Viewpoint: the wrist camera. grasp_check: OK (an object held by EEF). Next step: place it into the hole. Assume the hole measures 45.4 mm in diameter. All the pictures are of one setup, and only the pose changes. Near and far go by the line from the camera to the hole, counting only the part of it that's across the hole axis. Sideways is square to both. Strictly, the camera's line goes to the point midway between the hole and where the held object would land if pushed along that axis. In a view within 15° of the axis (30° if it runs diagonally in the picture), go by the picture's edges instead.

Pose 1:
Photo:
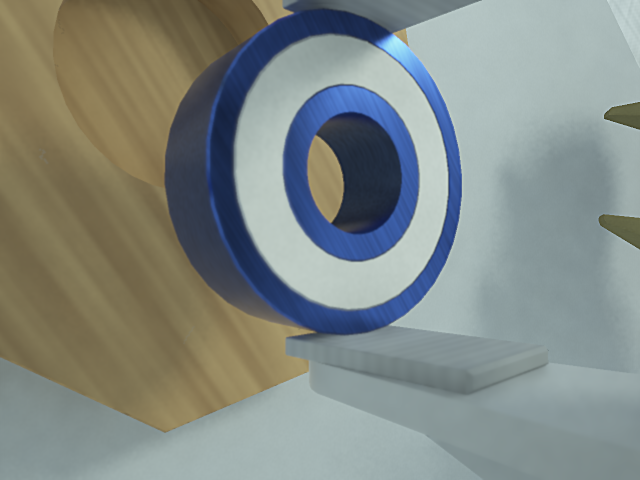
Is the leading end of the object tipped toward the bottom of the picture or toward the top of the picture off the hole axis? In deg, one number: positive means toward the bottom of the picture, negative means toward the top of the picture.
0.0
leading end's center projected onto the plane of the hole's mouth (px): [227, 196]
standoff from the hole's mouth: 26.2 mm

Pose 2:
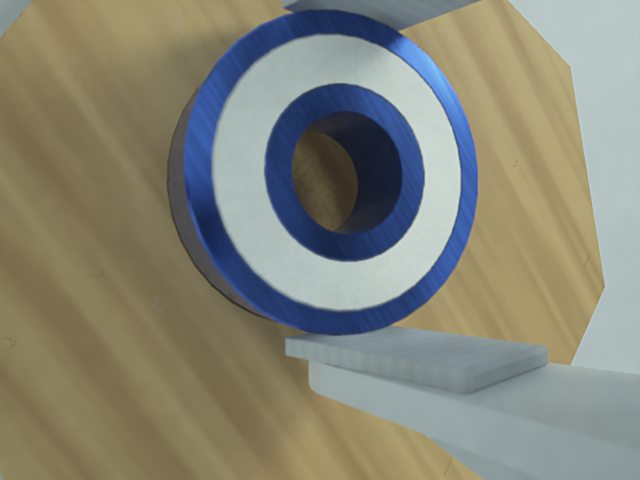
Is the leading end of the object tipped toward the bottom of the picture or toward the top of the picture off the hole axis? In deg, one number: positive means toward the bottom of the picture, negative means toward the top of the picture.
-0.1
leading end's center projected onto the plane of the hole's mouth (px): [309, 184]
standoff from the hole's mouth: 0.7 mm

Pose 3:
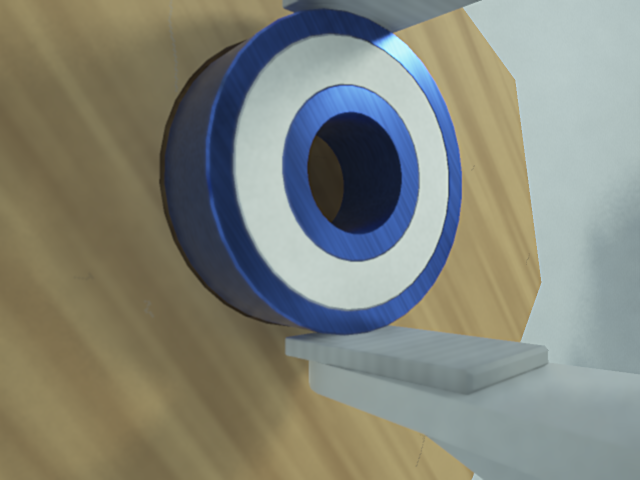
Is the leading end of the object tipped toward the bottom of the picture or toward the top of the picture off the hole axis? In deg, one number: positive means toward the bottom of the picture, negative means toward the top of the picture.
0.0
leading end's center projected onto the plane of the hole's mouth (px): [301, 183]
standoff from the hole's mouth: 0.2 mm
